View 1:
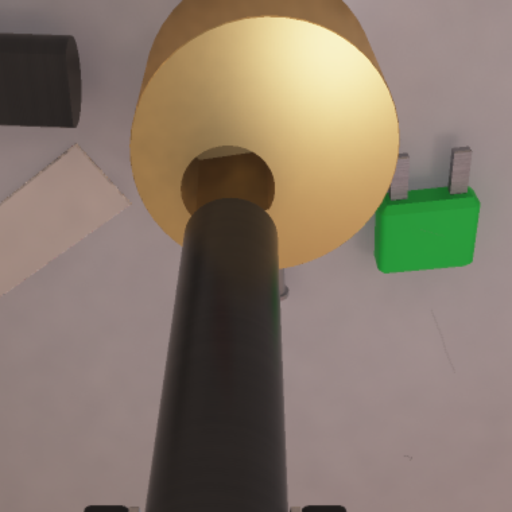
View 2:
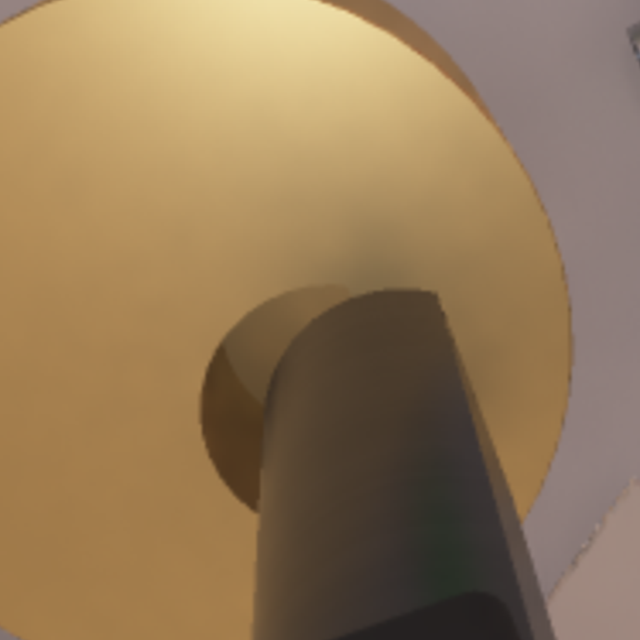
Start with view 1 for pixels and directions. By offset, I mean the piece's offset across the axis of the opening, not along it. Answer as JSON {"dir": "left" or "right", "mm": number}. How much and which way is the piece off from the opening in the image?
{"dir": "right", "mm": 0.9}
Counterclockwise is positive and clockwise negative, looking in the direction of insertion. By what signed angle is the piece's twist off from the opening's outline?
-9°
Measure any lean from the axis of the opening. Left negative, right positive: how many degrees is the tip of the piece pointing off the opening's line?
2°
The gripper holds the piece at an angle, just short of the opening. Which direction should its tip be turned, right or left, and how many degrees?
Left, 2 degrees
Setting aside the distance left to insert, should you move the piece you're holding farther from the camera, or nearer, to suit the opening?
Nearer
